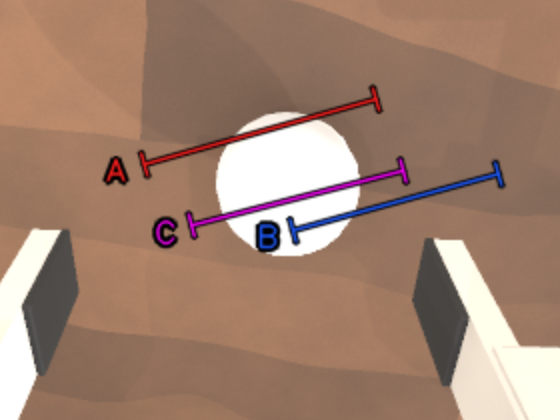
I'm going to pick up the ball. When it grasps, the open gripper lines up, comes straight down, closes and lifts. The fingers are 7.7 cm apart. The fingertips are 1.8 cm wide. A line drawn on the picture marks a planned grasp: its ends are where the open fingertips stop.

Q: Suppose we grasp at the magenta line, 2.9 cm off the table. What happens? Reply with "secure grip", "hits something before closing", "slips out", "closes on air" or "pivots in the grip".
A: secure grip
